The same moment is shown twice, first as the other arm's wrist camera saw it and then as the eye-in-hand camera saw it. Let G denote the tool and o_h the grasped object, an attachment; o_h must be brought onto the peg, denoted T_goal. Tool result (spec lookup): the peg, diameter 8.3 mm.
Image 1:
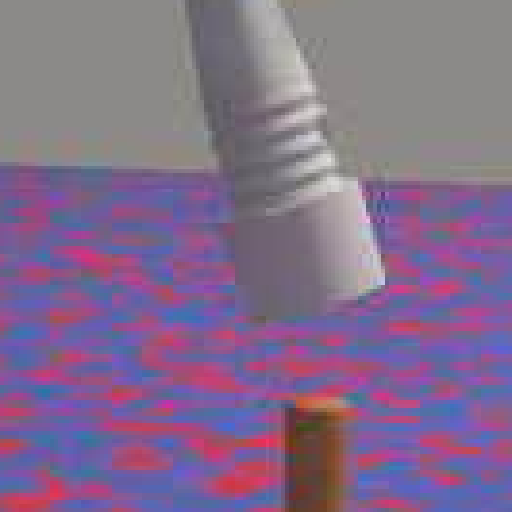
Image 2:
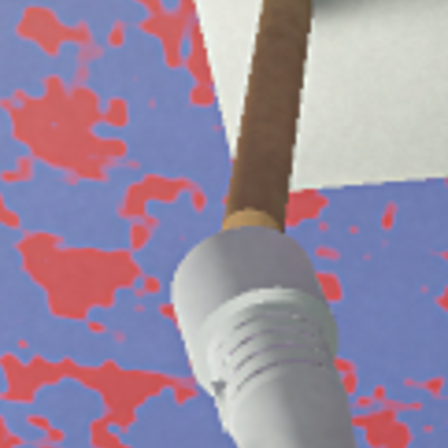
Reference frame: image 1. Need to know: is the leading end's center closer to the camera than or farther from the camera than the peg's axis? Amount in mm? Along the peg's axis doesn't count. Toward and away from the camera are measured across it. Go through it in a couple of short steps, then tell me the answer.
Image 1: leading end at (316, 302), peg at (317, 402)
Image 2: leading end at (243, 285), peg at (252, 236)
Let g be the gap along the axis, d the offset away from image 1's camera, and s the offset to the right in image 1
s ≈ -0.4 mm
In image 1 it looks 12.5 mm out along the axis: 0.97 g + 0.23 d = 12.5
In image 2 it looks 6.3 mm out along the axis: 0.58 g + 0.78 d + 0.24 s = 6.3
Solving: g = 13.3 mm, d = -1.7 mm
Answer: Closer, 1.7 mm
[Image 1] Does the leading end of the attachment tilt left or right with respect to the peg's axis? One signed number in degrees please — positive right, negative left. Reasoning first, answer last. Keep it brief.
Leading end at (316, 302)
30 mm back along its center line: (248, 65)
If it were straight, that would be at (322, 55)
The difference has a component of 74.1 px left
At about 8.25 px/mm, that's 74.1 / 8.25 = 9.0 mm
Its back end leans asin(9.0 / 30) = 17° that way, so its leading end points right
Answer: 17
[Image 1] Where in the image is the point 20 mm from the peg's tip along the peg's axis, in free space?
(321, 247)
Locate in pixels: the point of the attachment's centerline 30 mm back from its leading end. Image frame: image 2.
(299, 440)
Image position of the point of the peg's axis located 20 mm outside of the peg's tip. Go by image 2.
(237, 330)
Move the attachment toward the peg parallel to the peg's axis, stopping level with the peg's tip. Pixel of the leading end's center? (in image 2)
(252, 224)
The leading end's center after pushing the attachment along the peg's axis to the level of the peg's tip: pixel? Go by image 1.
(314, 406)
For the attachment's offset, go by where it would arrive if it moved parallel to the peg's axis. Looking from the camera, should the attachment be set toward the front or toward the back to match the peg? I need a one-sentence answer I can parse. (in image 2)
It should be set toward the back.
